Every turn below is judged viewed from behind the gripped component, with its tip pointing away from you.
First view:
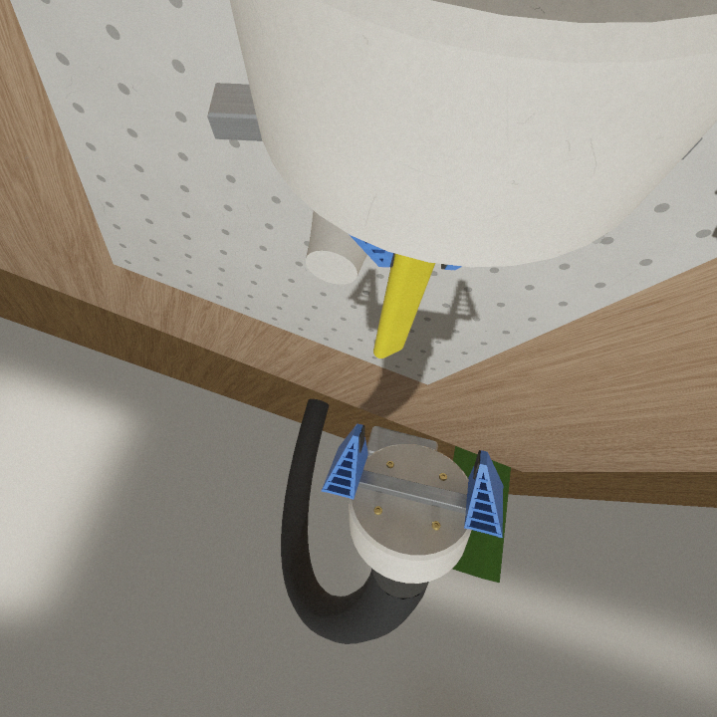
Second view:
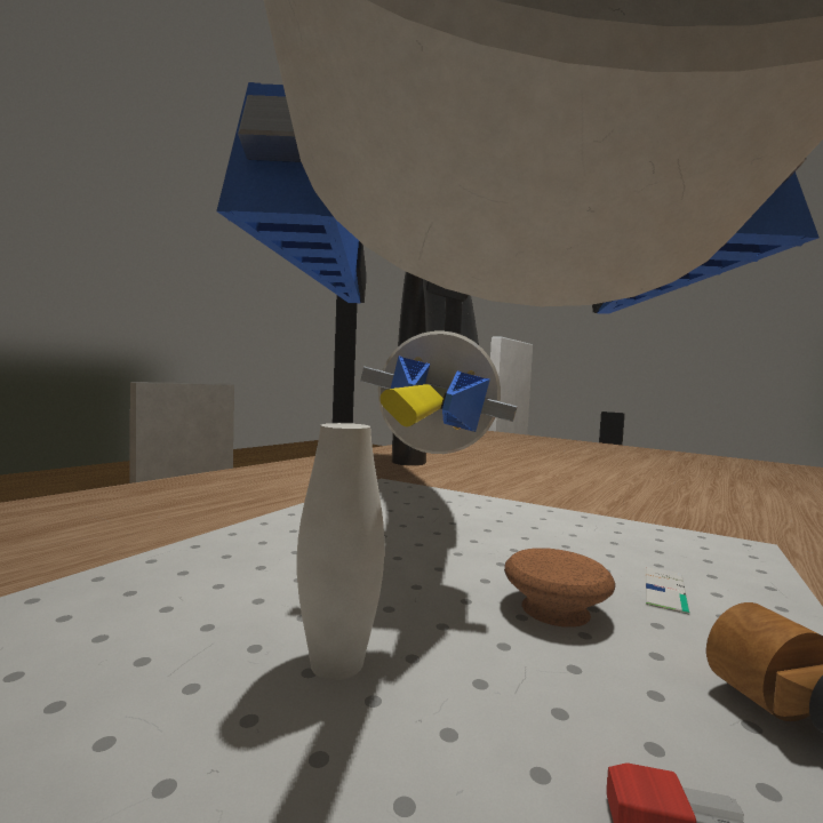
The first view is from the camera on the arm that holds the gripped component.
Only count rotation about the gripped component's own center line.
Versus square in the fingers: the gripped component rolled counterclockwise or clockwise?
counterclockwise
